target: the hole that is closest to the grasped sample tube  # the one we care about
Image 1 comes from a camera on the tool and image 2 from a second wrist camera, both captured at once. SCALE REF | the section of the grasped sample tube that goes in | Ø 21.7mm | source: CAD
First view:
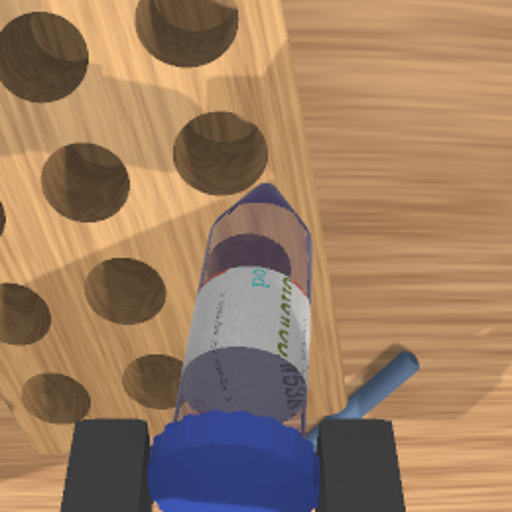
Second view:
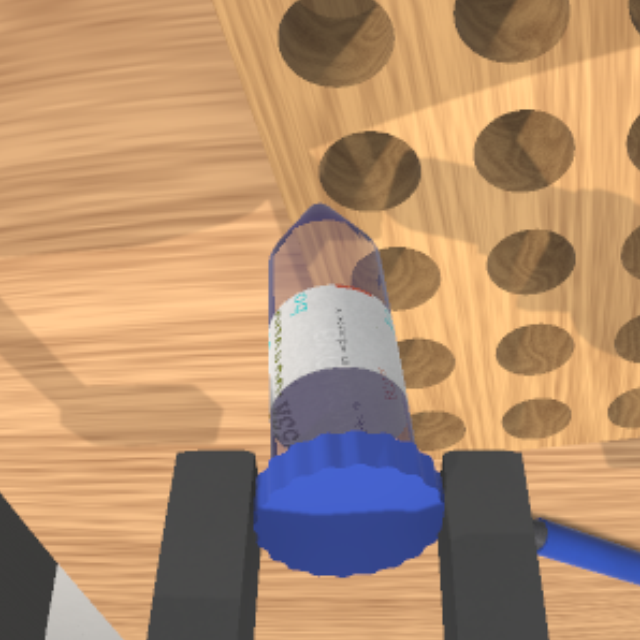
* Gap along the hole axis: 17.2 mm
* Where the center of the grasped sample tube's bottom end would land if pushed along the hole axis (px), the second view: [321, 167]
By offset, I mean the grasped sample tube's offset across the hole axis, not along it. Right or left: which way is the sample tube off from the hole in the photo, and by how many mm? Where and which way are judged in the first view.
Right, 10.9 mm
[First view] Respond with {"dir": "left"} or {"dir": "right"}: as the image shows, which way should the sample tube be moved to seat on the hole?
{"dir": "left"}
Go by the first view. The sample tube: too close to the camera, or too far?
Too far
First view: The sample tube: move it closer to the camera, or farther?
Closer
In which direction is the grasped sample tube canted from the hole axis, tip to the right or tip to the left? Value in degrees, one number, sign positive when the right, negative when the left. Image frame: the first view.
5.0
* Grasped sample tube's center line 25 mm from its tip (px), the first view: [258, 261]
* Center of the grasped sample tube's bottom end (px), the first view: [266, 192]
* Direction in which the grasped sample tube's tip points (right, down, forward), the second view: [-0.09, -0.77, 0.63]
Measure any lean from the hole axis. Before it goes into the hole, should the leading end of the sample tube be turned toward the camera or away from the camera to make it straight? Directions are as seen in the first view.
away
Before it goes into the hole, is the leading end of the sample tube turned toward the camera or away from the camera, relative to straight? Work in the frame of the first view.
toward
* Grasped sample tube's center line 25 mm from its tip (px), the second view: [326, 284]
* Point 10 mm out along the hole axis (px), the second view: [370, 199]
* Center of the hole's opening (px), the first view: [220, 154]
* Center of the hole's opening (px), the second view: [370, 173]
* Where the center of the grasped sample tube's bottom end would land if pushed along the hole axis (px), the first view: [264, 161]
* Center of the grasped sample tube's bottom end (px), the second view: [319, 214]
